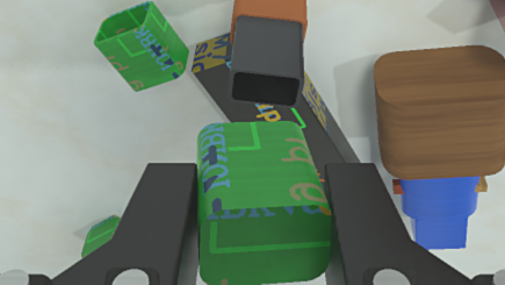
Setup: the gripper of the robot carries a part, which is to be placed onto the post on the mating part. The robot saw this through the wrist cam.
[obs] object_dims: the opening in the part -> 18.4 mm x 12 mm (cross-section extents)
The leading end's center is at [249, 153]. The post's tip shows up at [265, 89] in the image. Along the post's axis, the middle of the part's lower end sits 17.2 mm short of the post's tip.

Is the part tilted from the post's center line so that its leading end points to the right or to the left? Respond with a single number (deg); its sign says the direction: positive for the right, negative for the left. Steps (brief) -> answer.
Leading end at [249, 153]
20 mm back along its center line: [263, 229]
If it were straight, that would be at [242, 256]
The difference has a component of 19.9 px to the right
At about 5.99 px/mm, that's 19.9 / 5.99 = 3.3 mm
Its tail end leans asin(3.3 / 20) = 9° that way, so its leading end points to the left
Answer: -9

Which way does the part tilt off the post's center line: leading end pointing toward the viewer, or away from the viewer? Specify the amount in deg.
away, 19°

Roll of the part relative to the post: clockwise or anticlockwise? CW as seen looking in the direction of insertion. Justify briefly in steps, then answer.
Across its leading end, its midline runs from [196, 155] to [301, 151]
Matched to the post, that would run from [196, 153] to [300, 153]
So it's rolled about 2° anticlockwise
Answer: anticlockwise

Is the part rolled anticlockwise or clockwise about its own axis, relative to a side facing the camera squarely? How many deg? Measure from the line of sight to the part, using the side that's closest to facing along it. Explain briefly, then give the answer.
Across its leading end, its midline runs from [196, 155] to [301, 151]
Square to the camera, that would run from [197, 165] to [300, 142]
So it's rolled about 12° clockwise
Answer: clockwise, 12°

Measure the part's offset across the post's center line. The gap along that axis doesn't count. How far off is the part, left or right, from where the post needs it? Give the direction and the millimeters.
2.5 mm left

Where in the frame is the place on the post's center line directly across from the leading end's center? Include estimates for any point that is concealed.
[261, 155]

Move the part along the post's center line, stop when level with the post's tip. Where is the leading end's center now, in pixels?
[254, 87]
